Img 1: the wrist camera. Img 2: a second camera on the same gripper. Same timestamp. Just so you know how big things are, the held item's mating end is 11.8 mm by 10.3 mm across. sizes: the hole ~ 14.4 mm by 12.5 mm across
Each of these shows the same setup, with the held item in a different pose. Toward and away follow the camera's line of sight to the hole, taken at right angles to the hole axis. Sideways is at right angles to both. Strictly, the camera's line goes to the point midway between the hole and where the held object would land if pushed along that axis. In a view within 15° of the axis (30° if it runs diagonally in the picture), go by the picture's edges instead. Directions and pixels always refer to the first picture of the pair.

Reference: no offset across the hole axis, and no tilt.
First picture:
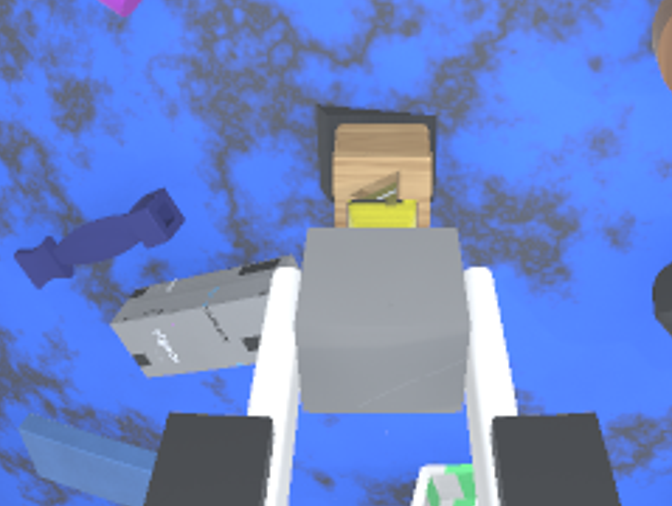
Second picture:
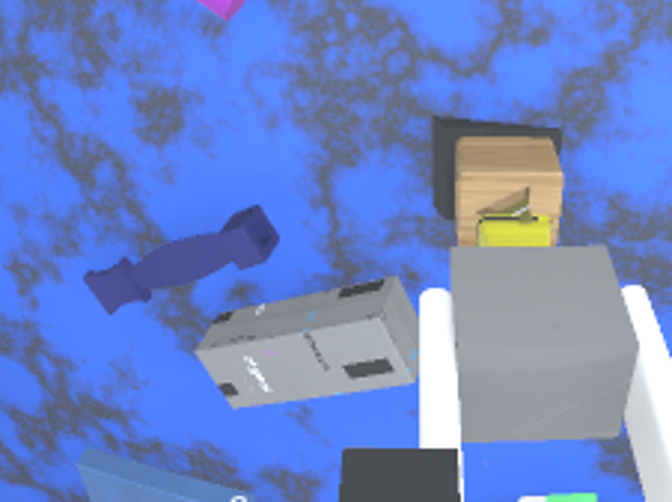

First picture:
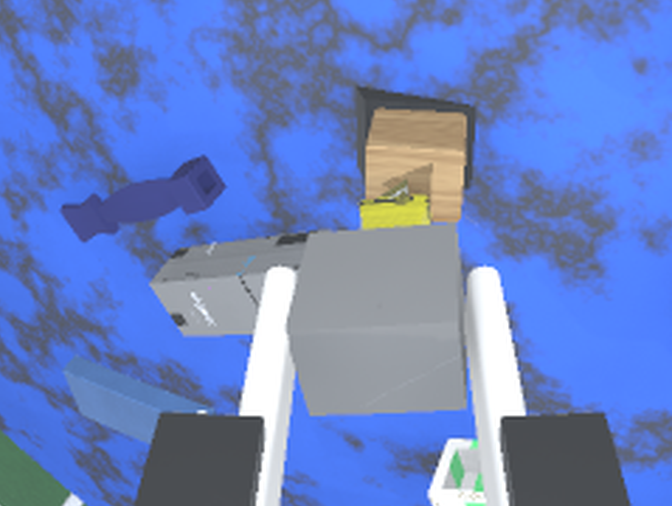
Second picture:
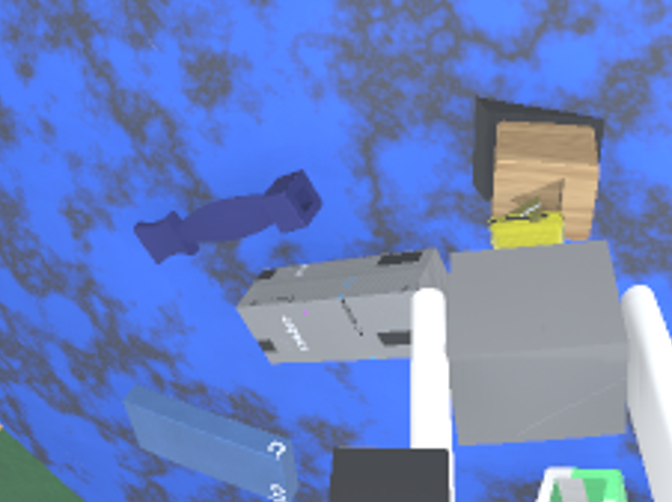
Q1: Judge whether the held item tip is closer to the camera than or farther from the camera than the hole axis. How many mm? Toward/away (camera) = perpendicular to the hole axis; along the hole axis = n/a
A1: 2.7 mm farther
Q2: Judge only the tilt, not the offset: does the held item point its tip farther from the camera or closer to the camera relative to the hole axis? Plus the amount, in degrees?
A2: 5° farther

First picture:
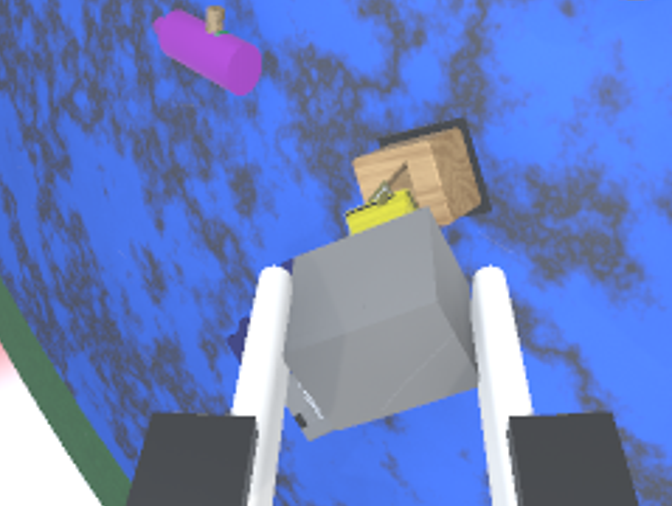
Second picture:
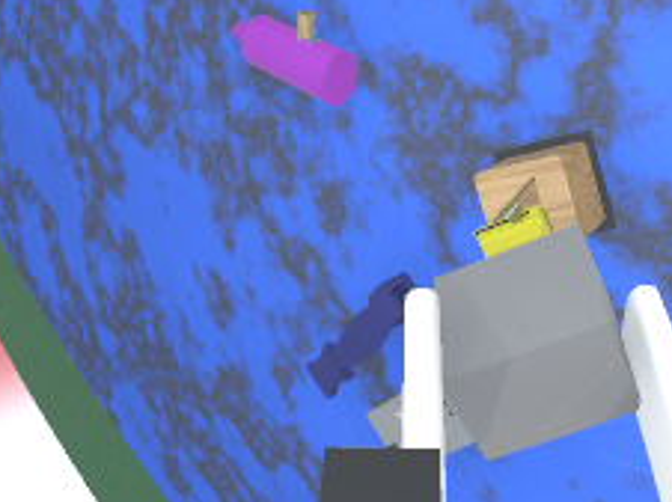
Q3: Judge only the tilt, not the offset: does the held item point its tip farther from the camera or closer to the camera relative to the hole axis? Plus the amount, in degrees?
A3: 20° farther

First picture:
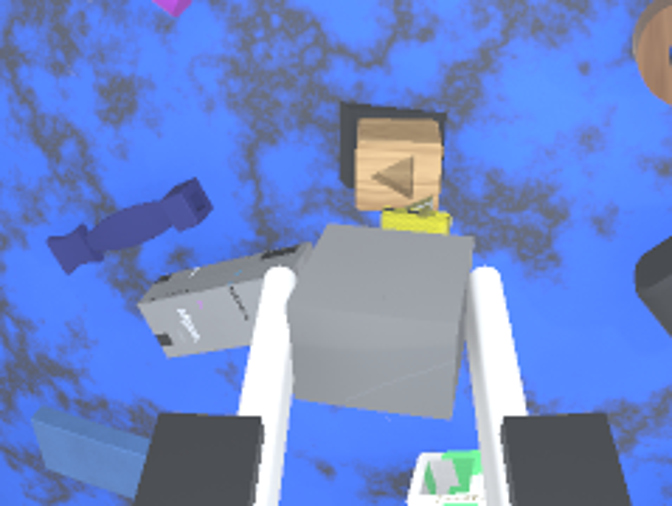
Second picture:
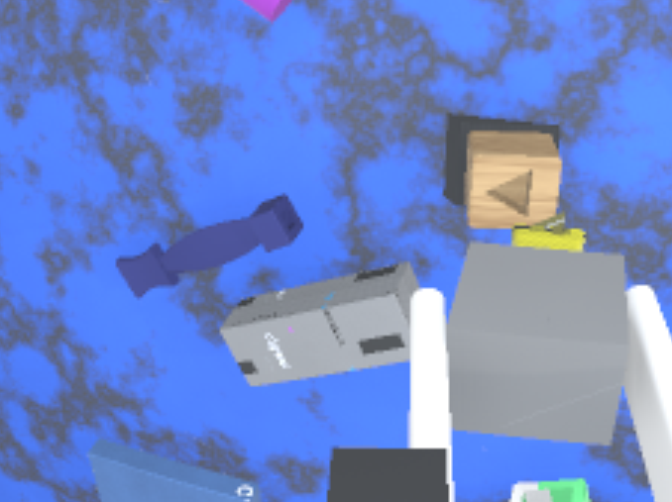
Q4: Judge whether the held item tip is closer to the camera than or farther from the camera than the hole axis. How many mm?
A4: 4.2 mm closer
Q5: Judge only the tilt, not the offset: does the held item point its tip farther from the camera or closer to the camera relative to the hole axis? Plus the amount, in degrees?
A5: 1° farther

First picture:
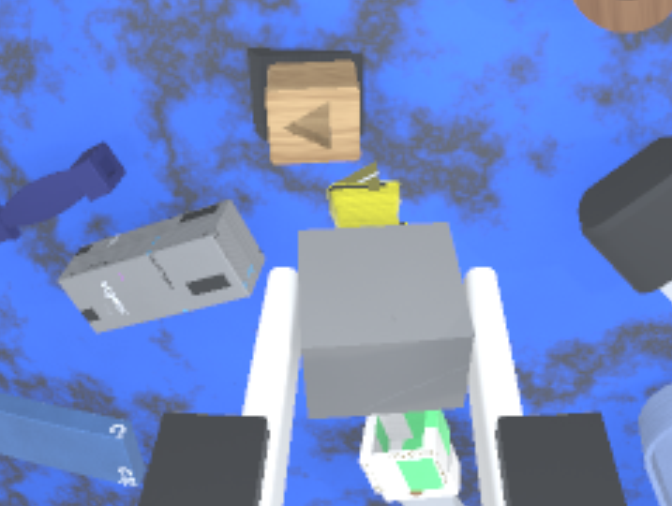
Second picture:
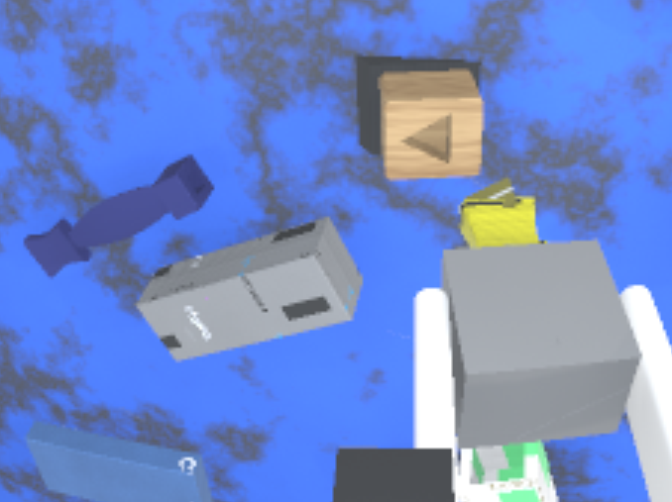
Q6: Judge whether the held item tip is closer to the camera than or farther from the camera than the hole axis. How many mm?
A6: 5.2 mm farther
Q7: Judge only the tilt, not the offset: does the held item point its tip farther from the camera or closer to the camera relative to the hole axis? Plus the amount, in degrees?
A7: 8° closer
